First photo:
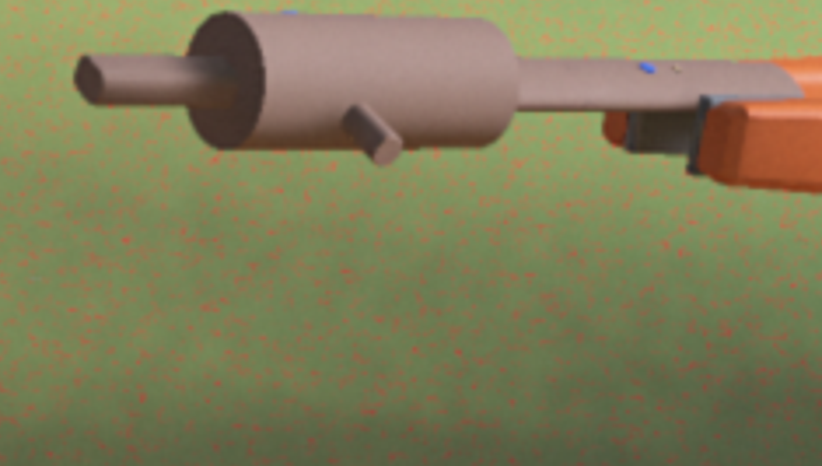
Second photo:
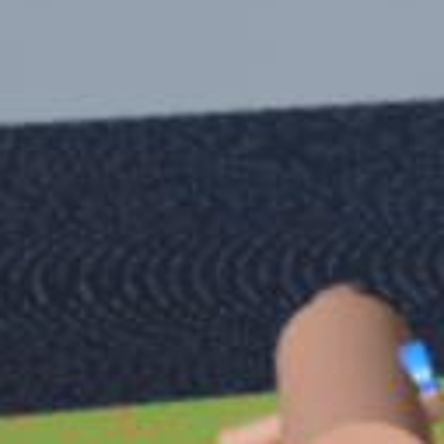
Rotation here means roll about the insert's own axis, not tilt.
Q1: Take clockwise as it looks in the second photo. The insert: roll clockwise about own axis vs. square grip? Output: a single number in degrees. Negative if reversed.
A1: -19

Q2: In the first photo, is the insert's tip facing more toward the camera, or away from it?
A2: Toward

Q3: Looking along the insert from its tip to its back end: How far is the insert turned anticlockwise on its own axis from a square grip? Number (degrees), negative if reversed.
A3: -19

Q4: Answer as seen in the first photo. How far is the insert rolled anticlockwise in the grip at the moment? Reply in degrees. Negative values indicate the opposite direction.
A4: -19

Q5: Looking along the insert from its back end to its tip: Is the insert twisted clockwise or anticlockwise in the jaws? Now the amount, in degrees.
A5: 19° anticlockwise
